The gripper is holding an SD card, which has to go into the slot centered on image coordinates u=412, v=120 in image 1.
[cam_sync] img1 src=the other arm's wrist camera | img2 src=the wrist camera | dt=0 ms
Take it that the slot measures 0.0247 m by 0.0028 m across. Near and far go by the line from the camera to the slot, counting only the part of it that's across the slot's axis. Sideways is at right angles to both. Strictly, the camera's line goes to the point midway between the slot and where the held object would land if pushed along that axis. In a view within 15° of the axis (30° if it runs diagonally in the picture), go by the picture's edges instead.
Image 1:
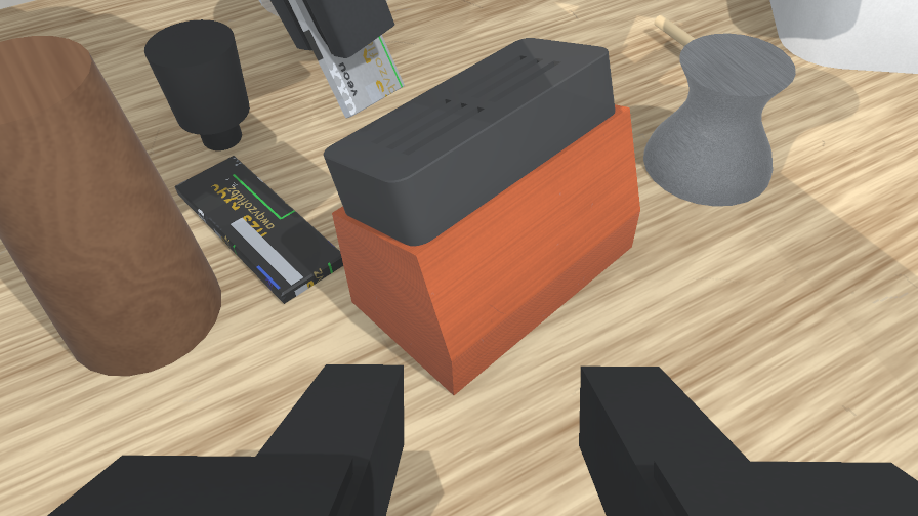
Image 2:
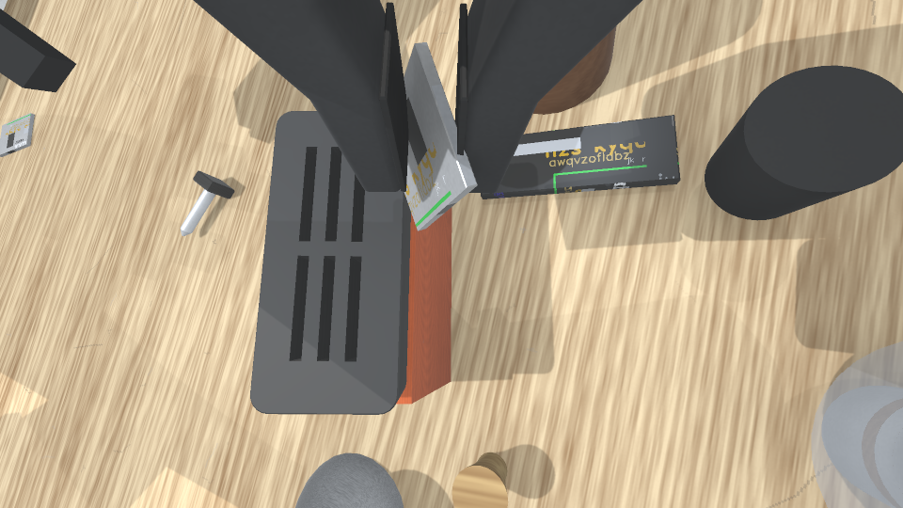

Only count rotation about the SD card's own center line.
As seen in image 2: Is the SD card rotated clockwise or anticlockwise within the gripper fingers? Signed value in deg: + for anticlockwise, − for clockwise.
+21
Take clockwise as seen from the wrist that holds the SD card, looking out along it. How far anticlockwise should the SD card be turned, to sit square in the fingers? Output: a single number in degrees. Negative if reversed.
-21
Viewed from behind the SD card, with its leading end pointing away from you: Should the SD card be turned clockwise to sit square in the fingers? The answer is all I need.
yes
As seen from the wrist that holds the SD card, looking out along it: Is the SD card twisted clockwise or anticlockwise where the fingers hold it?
anticlockwise
